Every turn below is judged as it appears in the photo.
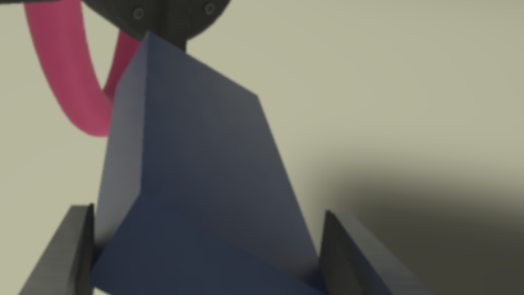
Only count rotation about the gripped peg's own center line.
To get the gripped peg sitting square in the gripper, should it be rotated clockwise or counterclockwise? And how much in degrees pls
counterclockwise, 28.8°

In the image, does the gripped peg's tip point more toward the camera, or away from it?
away
